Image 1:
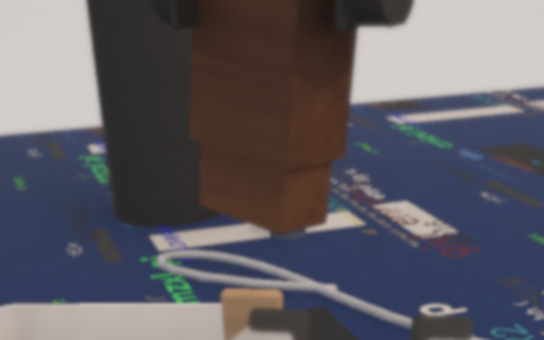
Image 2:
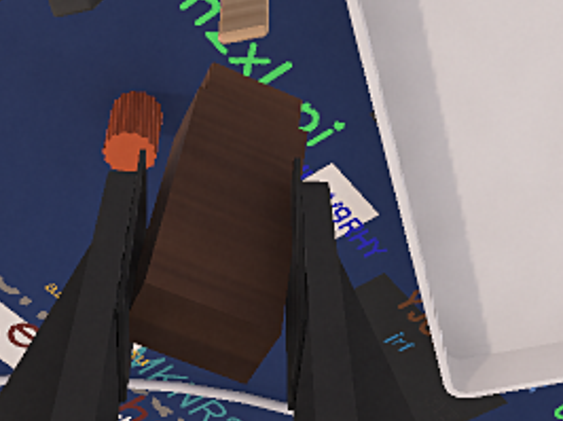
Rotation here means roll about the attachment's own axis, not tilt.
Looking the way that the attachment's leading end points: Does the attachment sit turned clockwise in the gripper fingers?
yes
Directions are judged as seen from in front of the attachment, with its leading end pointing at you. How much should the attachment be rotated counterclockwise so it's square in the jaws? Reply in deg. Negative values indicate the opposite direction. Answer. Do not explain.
-20
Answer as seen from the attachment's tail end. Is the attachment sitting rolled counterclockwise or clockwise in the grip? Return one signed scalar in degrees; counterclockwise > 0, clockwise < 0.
-20
